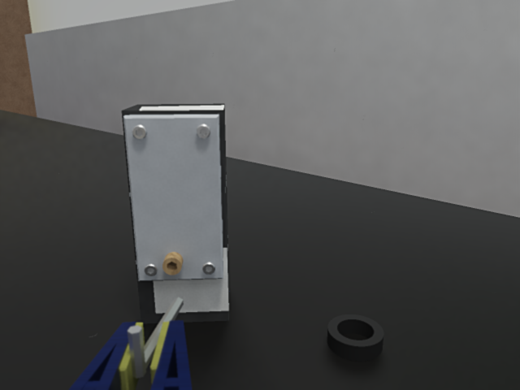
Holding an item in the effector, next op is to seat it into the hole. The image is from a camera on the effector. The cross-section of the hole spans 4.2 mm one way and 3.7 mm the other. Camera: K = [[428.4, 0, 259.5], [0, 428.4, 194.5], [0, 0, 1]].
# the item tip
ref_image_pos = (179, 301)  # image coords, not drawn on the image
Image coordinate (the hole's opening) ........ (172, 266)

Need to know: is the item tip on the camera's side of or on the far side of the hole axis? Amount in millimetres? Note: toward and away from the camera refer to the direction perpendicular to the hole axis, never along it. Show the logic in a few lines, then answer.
Tip at (179, 301), hole at (172, 266)
Gap along the axis ≈ 21.2 mm
Pushed straight in, it lands at (185, 272)
Its miss has a component of 2.6 px away from the camera
Scale that way ≈ 2.41 px/mm
Offset = 2.6 / 2.41 = 1.1 mm
Answer: 1.1 mm to the far side
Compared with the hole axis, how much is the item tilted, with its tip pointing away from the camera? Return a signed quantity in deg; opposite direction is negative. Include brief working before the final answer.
Tip at (179, 301)
30 mm back along its center line: (143, 360)
If it were straight, that would be at (165, 360)
The difference has a component of 6.2 px away from the camera
At about 3.22 px/mm, that's 6.2 / 3.22 = 1.9 mm
Its back end leans asin(1.9 / 30) = 4° that way, so its tip points towards the camera
Answer: -4
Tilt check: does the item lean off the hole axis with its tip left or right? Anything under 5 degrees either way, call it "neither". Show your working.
Tip at (179, 301)
30 mm back along its center line: (143, 360)
If it were straight, that would be at (165, 360)
The difference has a component of 21.4 px left
At about 3.8 px/mm, that's 21.4 / 3.8 = 5.6 mm
Its back end leans asin(5.6 / 30) = 11° that way, so its tip points right
Answer: right
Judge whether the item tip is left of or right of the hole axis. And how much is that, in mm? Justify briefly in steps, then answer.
Tip at (179, 301), hole at (172, 266)
Gap along the axis ≈ 21.2 mm
Pushed straight in, it lands at (185, 272)
Its miss has a component of 14.9 px right
Scale that way ≈ 2.67 px/mm
Offset = 14.9 / 2.67 = 5.6 mm
Answer: 5.6 mm right
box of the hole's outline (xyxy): [166, 261, 177, 271]
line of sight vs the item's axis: 36 degrees
